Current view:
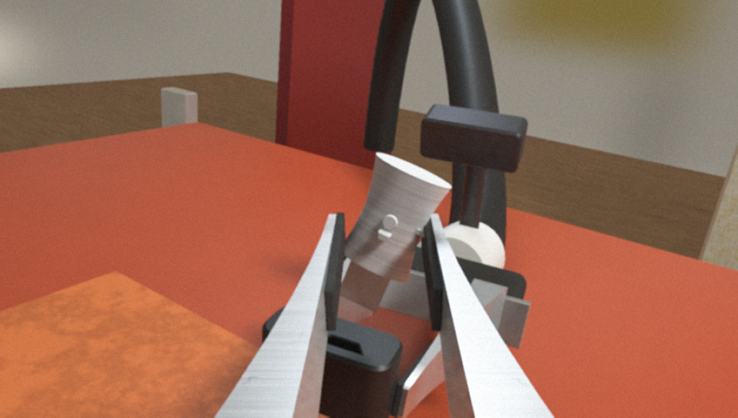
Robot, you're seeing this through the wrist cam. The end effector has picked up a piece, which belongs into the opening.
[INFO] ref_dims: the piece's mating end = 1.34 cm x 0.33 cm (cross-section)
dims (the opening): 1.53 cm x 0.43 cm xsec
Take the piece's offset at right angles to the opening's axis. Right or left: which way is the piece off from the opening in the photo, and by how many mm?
Right, 3.7 mm
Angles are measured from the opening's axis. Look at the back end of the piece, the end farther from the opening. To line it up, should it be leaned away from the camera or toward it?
Away
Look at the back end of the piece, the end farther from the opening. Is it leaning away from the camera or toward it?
Toward it
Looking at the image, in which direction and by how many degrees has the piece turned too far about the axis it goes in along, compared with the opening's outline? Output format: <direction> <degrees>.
counterclockwise 5
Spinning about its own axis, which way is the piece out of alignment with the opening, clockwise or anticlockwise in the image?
It's out anticlockwise.
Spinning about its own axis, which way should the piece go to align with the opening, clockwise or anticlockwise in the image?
It should go clockwise.
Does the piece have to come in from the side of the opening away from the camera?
Yes
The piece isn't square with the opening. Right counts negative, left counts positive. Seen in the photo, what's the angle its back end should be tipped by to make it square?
15°
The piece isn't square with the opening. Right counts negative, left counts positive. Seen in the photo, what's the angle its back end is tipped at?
-15°
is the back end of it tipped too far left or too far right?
right
